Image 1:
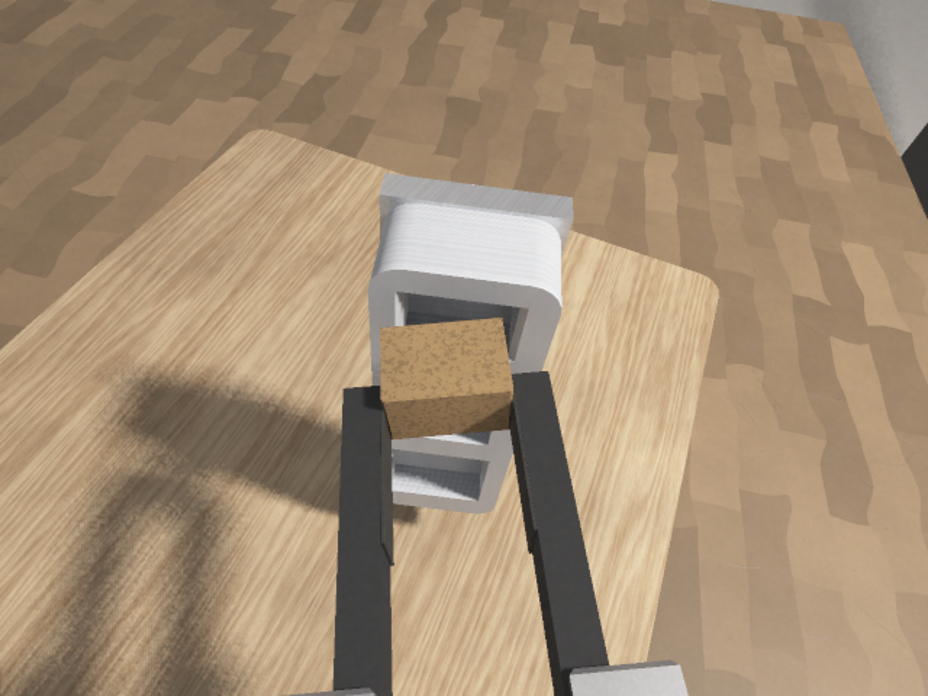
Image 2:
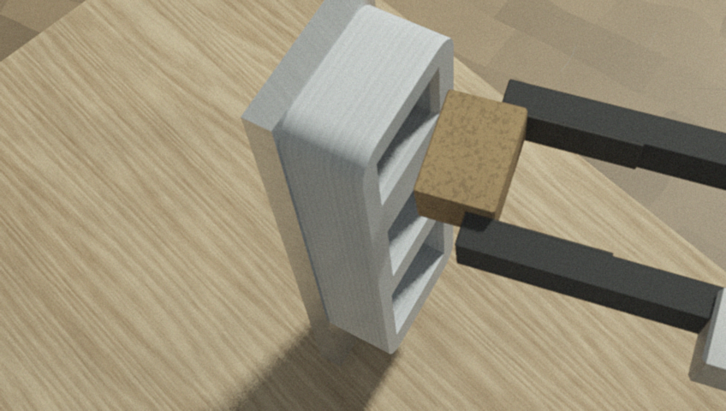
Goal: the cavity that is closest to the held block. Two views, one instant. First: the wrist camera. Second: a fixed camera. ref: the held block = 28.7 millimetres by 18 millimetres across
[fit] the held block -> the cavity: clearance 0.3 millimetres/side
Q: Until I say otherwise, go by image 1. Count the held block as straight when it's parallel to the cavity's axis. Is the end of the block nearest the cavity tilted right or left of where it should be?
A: left
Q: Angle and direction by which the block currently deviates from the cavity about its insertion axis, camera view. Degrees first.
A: 6.9° counterclockwise
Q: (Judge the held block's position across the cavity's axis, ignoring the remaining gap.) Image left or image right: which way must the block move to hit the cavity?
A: Image right
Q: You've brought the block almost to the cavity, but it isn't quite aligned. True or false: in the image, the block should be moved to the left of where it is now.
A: False
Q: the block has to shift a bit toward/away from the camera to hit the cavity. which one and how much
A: away, 3 mm
